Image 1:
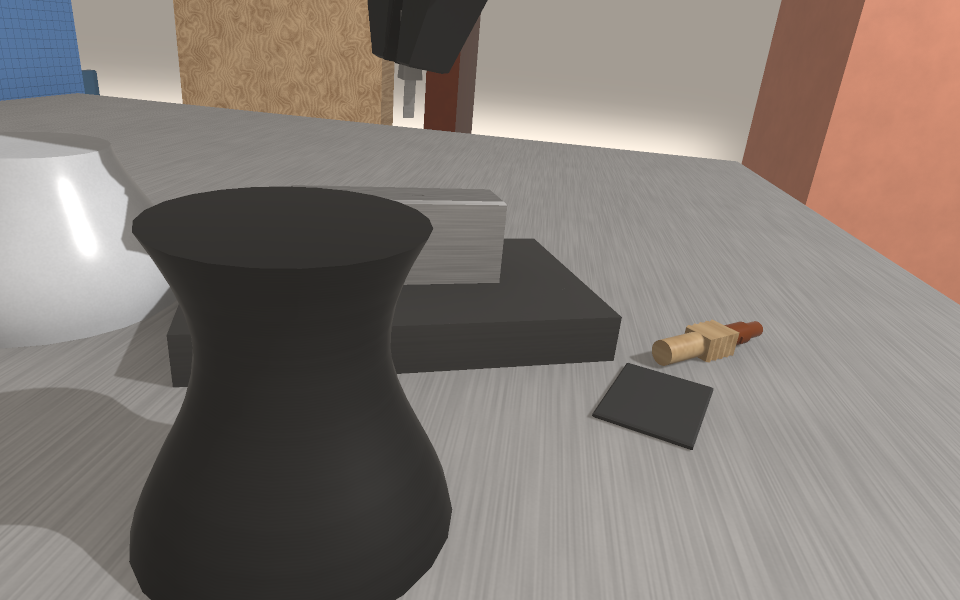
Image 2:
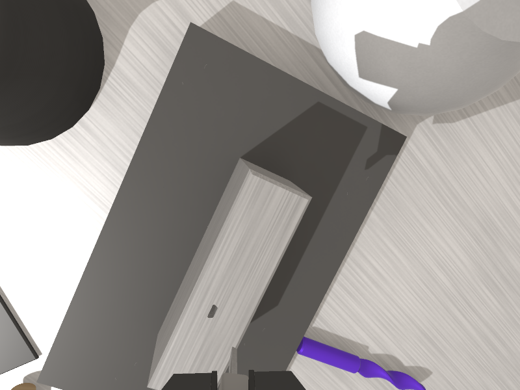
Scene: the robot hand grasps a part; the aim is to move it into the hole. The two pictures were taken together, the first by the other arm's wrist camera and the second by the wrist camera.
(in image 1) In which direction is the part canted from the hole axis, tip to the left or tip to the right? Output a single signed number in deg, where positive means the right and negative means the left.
-1
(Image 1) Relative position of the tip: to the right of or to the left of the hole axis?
Left
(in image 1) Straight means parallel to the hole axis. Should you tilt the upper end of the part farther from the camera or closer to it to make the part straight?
farther
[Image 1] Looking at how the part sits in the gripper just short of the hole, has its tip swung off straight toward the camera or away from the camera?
Its tip has swung 5° away from the camera.
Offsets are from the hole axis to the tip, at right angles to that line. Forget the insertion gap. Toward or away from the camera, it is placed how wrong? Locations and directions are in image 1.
Too far away from the camera
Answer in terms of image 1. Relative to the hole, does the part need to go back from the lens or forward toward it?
Forward toward the lens, 1.7 mm.
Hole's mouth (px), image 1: (418, 195)
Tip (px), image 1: (407, 117)
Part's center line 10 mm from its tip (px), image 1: (409, 86)
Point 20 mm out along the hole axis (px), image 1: (420, 137)
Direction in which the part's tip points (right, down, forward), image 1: [-0.11, 0.88, 0.46]
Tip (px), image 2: (233, 354)
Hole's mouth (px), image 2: (212, 311)
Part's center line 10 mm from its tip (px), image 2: (233, 381)
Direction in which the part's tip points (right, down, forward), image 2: [-0.07, -0.16, 0.98]
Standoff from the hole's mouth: 26.0 mm
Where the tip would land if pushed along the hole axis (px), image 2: (226, 302)
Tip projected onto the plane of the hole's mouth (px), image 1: (404, 193)
